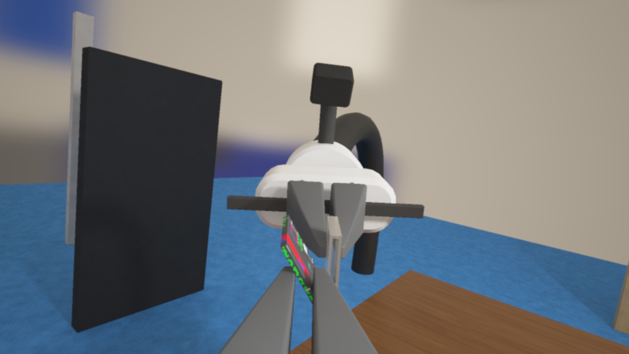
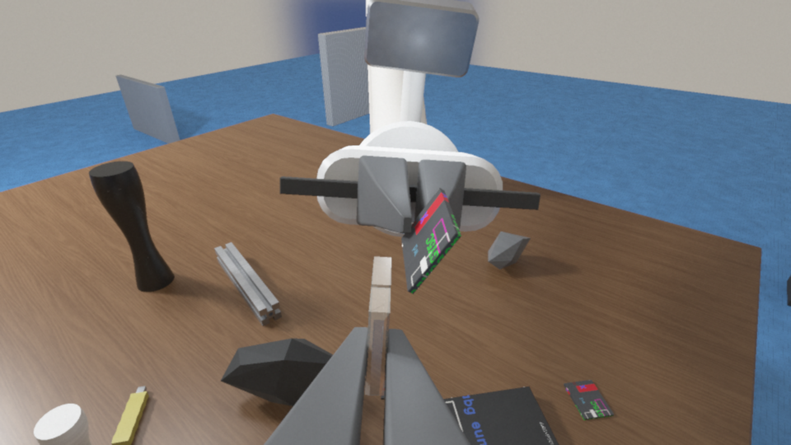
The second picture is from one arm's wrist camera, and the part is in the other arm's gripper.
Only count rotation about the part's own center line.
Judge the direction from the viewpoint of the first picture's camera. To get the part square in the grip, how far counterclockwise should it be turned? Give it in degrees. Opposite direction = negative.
-30
